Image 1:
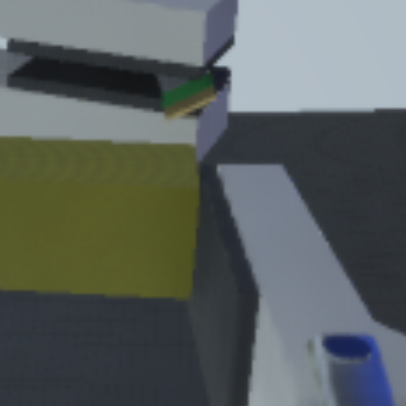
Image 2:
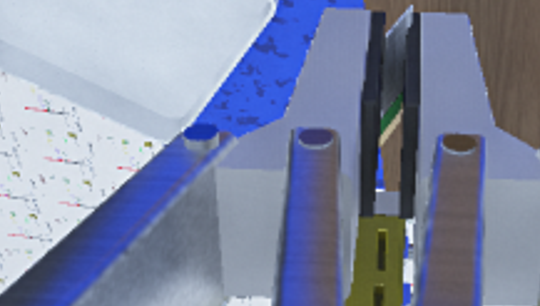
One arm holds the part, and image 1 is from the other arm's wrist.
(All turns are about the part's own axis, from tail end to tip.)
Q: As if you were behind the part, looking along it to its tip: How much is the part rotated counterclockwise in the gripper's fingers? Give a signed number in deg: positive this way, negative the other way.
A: -28.3
